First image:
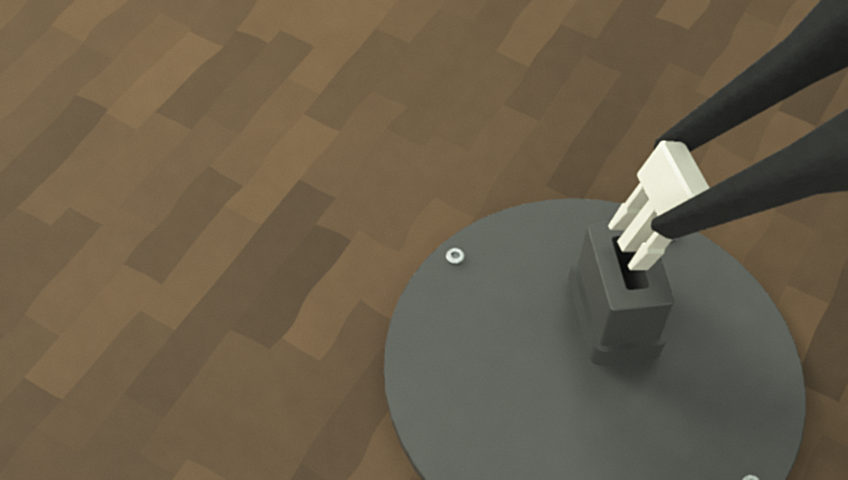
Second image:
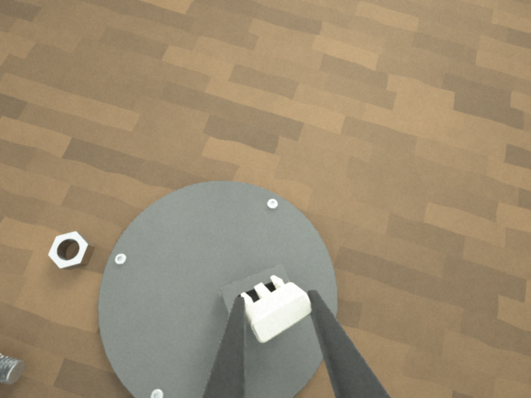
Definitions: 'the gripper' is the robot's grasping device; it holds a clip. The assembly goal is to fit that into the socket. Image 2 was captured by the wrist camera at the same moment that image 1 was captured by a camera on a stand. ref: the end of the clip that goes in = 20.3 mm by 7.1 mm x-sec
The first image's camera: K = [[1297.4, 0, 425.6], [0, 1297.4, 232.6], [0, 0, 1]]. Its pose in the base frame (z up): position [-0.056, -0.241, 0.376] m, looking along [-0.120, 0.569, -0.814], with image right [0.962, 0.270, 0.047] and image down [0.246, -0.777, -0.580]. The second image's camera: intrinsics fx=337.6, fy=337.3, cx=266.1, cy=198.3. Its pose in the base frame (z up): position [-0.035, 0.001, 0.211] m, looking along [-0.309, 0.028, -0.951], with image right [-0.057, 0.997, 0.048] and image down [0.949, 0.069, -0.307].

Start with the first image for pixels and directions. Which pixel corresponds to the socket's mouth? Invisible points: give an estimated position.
[630, 262]
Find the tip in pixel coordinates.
[628, 247]
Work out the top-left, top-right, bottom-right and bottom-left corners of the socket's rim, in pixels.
[610, 236], [633, 234], [650, 288], [626, 290]
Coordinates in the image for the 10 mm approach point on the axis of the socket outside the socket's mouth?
[635, 244]
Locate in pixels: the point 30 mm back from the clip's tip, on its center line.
[676, 184]
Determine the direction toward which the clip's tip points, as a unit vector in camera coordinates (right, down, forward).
[-0.38, 0.64, 0.67]
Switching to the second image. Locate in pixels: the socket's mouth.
[258, 295]
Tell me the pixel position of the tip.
[260, 290]
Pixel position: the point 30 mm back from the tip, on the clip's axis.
[278, 311]
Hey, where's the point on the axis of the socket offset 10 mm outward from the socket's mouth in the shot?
[259, 294]
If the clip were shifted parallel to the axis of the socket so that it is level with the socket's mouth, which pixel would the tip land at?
[260, 291]
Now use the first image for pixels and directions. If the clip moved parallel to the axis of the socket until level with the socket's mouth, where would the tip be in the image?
[624, 258]
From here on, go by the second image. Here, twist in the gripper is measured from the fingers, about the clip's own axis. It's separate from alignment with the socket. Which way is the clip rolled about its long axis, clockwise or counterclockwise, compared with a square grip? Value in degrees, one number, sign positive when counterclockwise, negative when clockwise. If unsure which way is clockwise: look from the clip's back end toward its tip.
22
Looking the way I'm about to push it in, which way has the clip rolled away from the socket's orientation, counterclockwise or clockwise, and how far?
Counterclockwise, 8°.
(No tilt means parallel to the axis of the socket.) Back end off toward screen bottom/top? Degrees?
Toward screen bottom, 18°
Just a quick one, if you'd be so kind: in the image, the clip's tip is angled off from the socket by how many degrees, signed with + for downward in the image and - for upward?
-18°
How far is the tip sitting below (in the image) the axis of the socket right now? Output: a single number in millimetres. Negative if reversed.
-1.9
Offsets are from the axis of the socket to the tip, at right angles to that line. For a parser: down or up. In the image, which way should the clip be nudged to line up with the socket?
down
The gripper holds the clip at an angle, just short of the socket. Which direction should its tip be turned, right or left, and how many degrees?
Right, 12 degrees
